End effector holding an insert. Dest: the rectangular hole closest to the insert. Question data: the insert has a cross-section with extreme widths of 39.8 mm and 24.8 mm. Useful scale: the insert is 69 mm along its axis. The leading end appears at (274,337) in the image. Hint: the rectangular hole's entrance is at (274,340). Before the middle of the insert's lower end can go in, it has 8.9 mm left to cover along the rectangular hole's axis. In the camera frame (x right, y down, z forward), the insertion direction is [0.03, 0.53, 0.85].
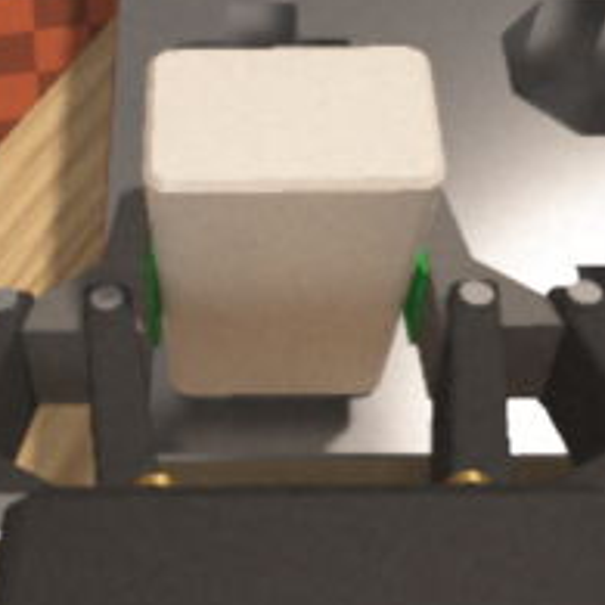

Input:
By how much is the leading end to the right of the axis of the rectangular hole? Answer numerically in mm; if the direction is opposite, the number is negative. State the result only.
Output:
0
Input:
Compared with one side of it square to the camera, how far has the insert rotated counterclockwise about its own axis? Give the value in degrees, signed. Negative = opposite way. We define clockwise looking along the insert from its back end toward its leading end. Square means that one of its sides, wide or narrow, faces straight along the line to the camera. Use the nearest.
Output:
6
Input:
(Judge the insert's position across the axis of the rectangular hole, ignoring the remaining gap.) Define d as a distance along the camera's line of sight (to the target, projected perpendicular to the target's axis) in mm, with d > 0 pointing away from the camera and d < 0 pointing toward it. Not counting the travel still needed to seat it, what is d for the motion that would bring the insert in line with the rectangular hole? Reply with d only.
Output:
4
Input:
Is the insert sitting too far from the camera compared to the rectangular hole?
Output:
No
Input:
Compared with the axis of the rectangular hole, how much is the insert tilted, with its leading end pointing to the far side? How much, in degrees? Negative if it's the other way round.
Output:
0
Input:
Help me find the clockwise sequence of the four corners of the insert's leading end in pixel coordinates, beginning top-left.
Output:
(178,287), (366,285), (376,390), (177,391)
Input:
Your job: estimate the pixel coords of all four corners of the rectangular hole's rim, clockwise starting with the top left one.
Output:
(176,286), (369,283), (380,398), (173,399)
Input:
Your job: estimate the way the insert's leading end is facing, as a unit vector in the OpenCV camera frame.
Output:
[0.02, 0.53, 0.85]
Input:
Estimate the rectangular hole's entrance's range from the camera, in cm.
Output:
20.5 cm
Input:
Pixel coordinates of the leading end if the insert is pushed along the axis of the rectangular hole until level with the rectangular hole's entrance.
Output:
(272,356)
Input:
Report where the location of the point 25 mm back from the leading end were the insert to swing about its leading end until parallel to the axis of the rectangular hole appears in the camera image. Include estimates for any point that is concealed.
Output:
(278,273)
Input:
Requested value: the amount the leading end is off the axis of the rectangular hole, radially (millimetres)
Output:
4 mm
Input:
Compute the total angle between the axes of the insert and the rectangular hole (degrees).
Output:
0°
